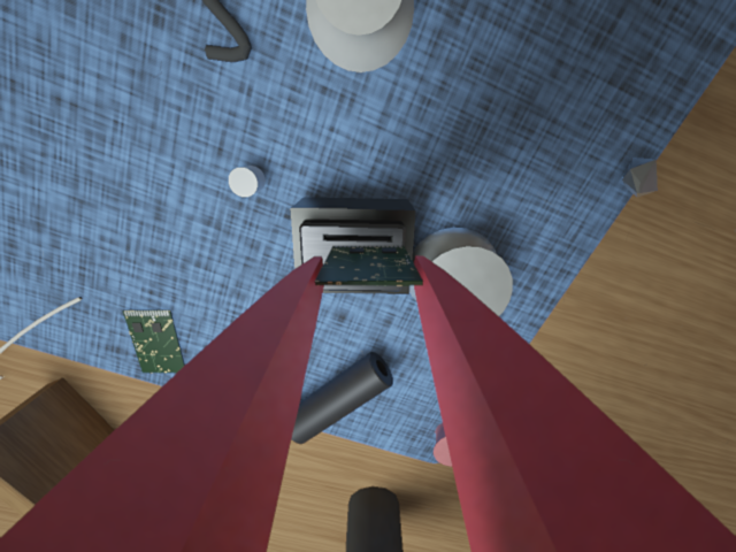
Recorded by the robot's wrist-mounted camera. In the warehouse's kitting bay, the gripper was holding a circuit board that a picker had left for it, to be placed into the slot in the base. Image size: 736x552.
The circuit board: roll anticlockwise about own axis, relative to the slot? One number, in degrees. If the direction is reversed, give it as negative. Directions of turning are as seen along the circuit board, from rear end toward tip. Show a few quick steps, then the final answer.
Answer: Across its tip, its midline runs from (332, 247) to (403, 247)
Matched to the slot, that would run from (332, 246) to (403, 247)
So it's rolled about 1° anticlockwise
Final answer: 1
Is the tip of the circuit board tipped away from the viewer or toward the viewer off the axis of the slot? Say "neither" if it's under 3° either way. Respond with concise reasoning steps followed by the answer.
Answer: Tip at (368, 247)
50 mm back along its center line: (369, 278)
If it were straight, that would be at (368, 291)
The difference has a component of 13.5 px toward the viewer
At about 2.75 px/mm, that's 13.5 / 2.75 = 4.9 mm
Its rear end leans asin(4.9 / 50) = 6° that way, so its tip points away from the viewer
Final answer: away
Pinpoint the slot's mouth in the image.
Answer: (357, 238)
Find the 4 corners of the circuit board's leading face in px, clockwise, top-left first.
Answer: (332, 245), (403, 245), (403, 248), (332, 248)
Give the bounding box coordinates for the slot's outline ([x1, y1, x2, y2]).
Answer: [323, 235, 391, 241]
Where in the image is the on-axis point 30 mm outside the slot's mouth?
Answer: (355, 257)
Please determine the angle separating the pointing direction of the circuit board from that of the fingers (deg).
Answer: 9°
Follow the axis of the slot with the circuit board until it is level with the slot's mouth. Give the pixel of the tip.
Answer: (368, 239)
